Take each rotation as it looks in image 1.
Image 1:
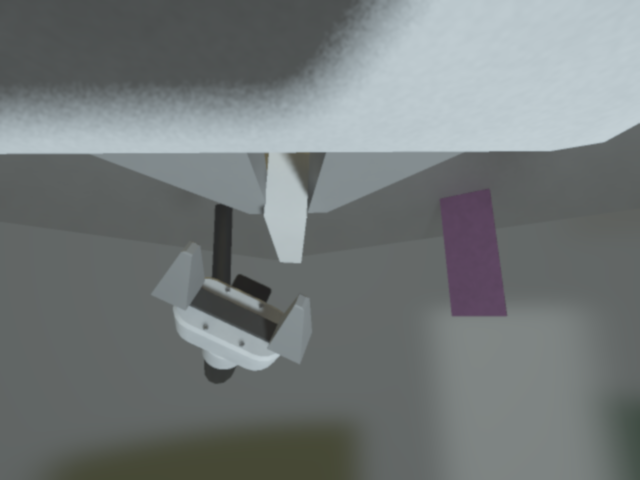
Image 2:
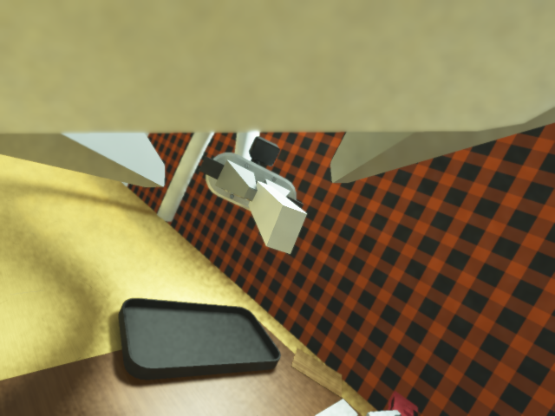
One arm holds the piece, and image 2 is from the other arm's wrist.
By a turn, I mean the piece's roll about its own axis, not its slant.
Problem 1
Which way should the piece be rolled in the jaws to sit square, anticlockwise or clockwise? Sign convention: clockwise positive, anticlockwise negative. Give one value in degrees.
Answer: -5
